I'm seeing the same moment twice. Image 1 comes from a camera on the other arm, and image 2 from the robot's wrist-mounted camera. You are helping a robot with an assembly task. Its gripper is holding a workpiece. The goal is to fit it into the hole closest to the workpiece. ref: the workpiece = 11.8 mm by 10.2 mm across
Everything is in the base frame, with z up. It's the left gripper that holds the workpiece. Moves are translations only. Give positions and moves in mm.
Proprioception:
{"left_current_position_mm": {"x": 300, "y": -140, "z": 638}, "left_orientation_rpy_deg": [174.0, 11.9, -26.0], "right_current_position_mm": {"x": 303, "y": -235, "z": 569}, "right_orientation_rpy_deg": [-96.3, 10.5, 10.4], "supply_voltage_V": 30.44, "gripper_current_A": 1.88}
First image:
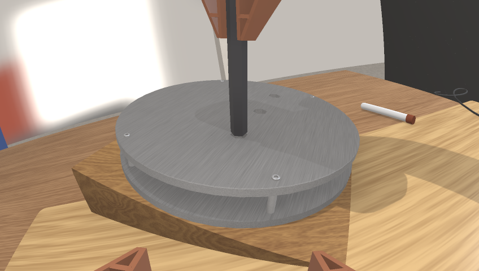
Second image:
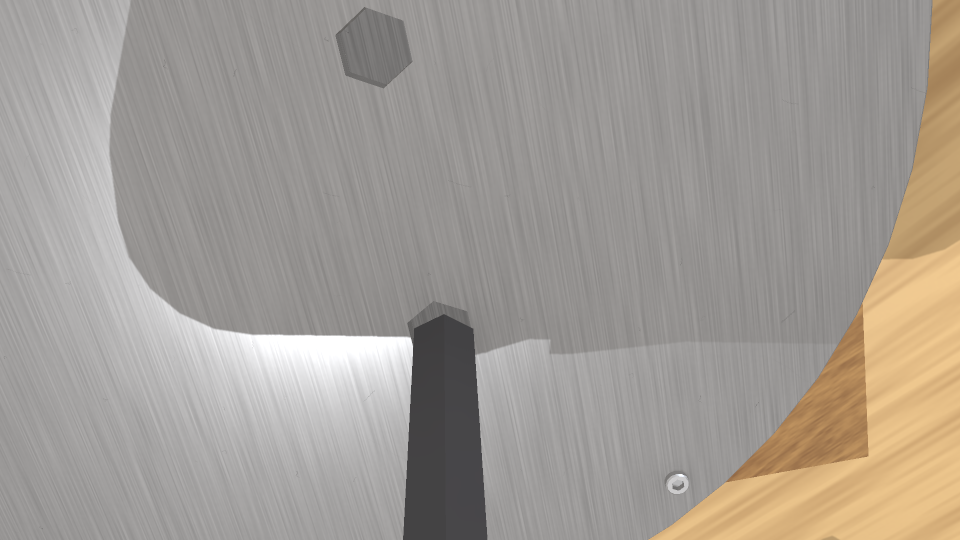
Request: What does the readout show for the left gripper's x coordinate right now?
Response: 300 mm

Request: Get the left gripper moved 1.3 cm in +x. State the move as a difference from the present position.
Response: {"x": 13, "y": 0, "z": 0}
